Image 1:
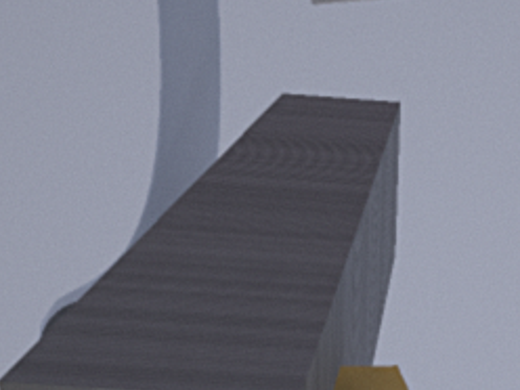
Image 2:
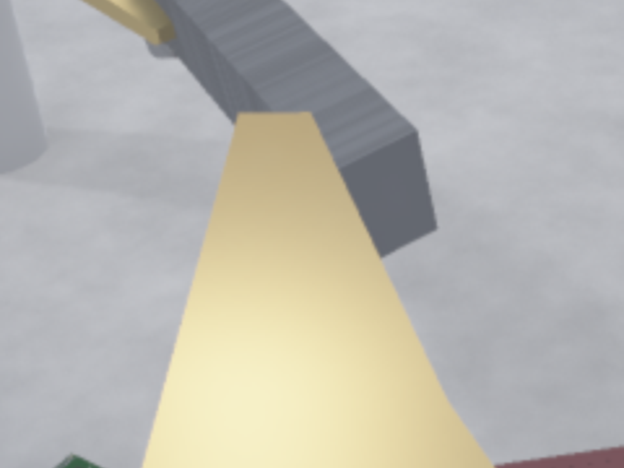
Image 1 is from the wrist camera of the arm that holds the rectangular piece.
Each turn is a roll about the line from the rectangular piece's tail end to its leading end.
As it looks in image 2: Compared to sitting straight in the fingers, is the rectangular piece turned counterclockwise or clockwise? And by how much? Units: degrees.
4 deg counterclockwise
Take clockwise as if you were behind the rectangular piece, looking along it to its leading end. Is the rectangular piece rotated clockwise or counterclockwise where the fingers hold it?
clockwise
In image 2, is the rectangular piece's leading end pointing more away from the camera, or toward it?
toward
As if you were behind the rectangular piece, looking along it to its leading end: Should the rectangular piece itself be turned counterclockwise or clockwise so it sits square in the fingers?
counterclockwise
